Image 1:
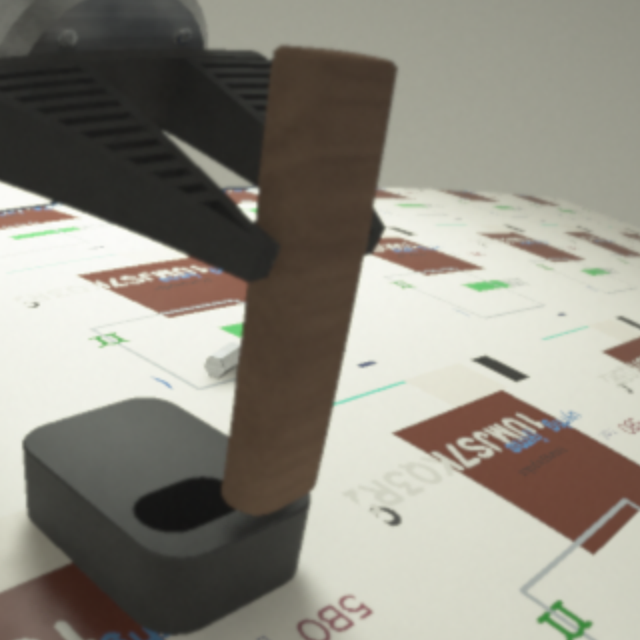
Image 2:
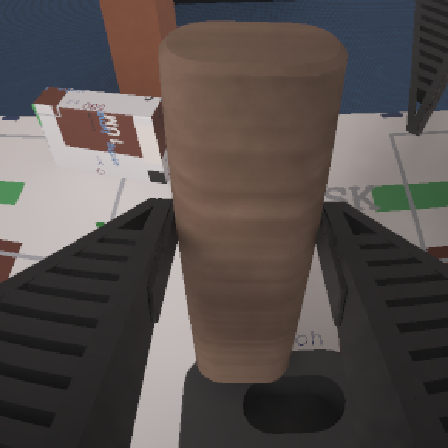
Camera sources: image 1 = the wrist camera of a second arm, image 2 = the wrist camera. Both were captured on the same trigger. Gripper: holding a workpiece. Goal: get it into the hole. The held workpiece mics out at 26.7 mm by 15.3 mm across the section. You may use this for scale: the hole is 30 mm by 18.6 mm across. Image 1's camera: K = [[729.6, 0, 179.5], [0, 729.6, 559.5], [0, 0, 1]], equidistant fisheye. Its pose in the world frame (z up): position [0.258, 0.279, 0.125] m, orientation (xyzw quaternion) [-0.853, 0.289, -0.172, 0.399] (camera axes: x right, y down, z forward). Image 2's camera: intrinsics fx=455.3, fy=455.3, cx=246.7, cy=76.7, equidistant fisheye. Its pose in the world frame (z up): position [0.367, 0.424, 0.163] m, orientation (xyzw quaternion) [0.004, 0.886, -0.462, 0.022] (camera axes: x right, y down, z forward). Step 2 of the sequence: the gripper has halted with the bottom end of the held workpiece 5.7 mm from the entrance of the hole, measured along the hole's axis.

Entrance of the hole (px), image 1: [188, 503]
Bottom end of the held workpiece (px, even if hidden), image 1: [269, 488]
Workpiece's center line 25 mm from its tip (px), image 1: [284, 402]
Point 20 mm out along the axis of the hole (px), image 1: [194, 432]
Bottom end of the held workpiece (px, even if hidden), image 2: [242, 361]
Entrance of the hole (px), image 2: [294, 404]
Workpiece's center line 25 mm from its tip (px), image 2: [243, 323]
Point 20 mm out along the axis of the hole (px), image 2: [297, 386]
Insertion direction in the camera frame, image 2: [0.04, 0.82, 0.57]
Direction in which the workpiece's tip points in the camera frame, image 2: [-0.02, 0.86, 0.51]
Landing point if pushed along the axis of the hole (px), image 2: [243, 367]
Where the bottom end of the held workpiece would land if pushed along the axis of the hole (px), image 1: [266, 508]
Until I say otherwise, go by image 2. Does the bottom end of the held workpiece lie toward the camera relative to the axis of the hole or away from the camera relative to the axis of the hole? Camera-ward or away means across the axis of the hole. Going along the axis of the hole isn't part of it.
Away
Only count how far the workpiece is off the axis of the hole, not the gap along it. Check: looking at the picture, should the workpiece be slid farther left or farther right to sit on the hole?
Farther right
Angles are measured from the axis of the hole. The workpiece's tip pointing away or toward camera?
toward
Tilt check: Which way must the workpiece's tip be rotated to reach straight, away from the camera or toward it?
The tip must be rotated 4.4° away from the camera.
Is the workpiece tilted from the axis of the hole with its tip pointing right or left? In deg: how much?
3.6° left
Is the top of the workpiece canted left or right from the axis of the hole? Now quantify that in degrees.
3.6° right
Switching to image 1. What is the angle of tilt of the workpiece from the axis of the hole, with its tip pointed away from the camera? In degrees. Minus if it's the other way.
5.6
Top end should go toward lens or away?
away
